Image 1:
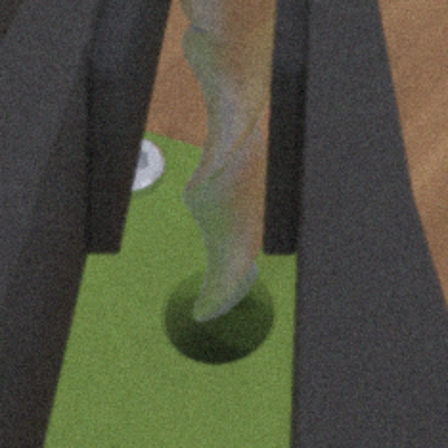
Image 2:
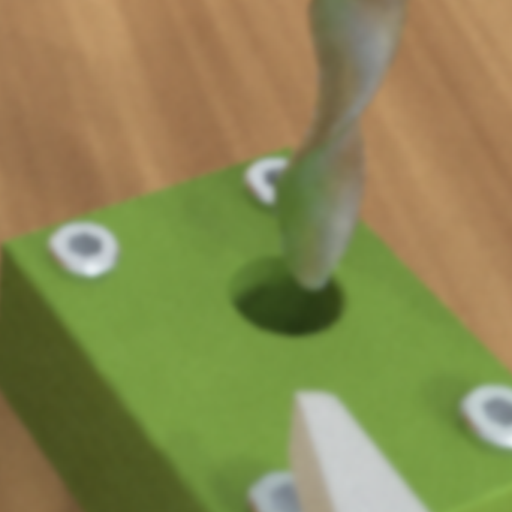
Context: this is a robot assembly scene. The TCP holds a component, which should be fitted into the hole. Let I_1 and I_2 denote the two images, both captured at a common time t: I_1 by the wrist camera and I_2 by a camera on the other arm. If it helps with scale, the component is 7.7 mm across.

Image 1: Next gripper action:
It's lined up and straight, so guide it straight in.
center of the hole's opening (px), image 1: [219, 311]
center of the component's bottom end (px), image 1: [225, 291]
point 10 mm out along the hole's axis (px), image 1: [220, 248]
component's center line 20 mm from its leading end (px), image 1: [227, 153]
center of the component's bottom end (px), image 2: [303, 258]
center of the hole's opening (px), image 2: [285, 292]
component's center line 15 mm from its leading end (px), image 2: [331, 128]
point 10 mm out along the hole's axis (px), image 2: [303, 210]
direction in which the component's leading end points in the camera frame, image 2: [-0.02, 0.77, 0.64]
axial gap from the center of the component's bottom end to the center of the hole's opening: 4.4 mm
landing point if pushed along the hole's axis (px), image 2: [295, 293]
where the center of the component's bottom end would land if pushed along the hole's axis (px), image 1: [224, 318]
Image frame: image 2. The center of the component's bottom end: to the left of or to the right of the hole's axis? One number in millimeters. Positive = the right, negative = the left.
0.9
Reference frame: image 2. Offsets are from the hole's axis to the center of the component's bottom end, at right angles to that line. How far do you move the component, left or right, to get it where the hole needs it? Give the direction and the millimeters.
0.9 mm left
